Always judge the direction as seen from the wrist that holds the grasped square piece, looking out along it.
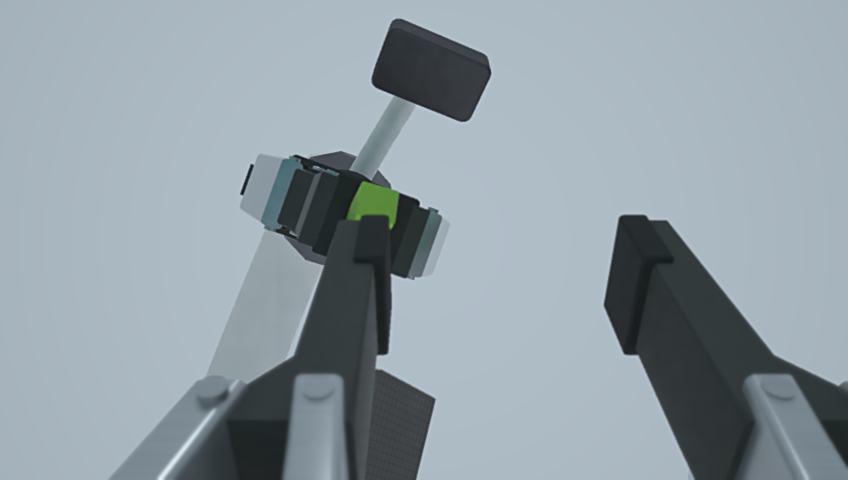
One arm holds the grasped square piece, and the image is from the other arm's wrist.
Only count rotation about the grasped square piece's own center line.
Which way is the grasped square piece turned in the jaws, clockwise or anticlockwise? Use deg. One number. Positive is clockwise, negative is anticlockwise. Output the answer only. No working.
6
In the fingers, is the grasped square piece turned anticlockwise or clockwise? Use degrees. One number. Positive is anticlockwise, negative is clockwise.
-6
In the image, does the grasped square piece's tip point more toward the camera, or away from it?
toward
